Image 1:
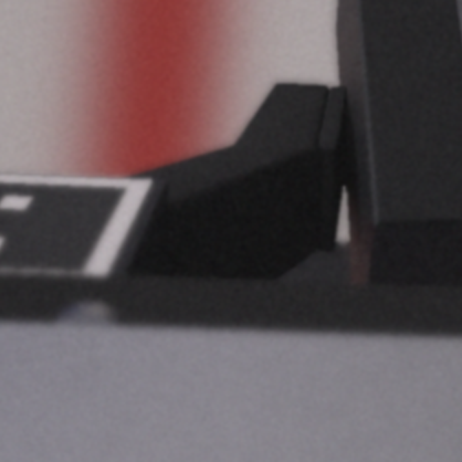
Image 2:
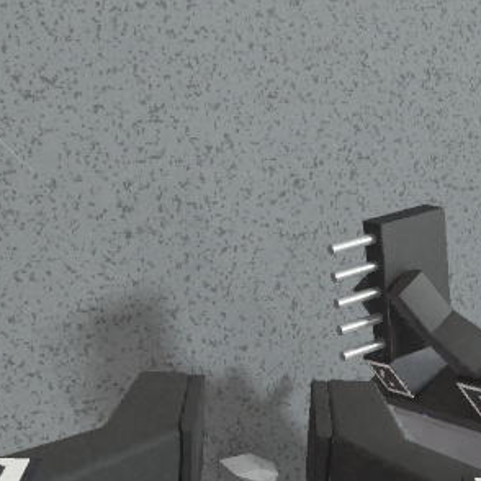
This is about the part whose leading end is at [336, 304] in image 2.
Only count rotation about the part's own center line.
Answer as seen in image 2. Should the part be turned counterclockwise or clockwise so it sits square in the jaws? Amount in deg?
Counterclockwise, 7 degrees
